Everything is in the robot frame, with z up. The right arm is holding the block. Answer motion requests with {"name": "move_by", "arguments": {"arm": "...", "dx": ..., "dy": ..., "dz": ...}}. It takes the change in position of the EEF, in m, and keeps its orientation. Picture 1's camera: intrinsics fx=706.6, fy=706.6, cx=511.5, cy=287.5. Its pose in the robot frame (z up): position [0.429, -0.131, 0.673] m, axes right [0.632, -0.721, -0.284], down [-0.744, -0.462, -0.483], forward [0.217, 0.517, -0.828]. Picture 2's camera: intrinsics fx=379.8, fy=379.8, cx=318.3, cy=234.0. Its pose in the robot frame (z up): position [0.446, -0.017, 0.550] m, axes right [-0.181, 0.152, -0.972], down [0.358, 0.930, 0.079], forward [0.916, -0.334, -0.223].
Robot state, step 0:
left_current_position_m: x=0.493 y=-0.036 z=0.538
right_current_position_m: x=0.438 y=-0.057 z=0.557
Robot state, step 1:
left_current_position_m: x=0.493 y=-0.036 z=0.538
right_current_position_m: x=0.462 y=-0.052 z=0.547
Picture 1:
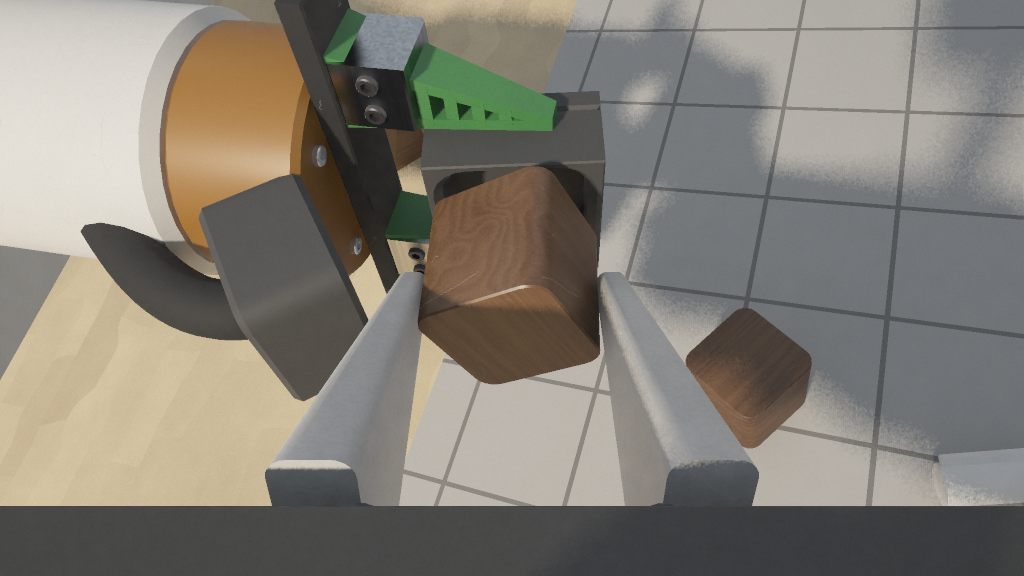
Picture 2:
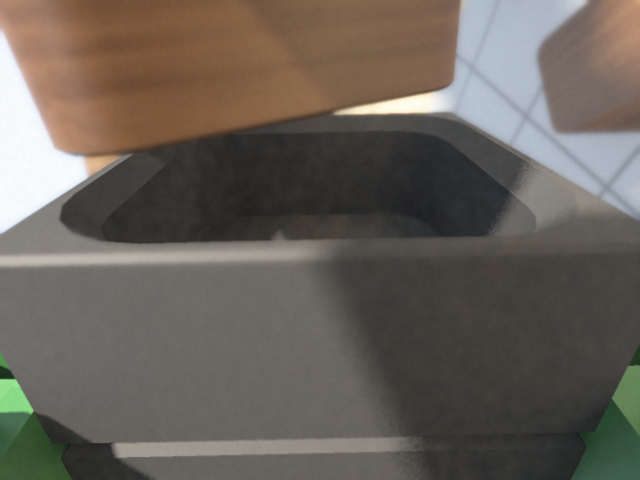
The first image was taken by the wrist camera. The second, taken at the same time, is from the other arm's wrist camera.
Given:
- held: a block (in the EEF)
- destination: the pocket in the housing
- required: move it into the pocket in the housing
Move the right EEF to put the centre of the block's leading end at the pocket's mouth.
{"name": "move_by", "arguments": {"arm": "right", "dx": 0.003, "dy": 0.005, "dz": -0.007}}
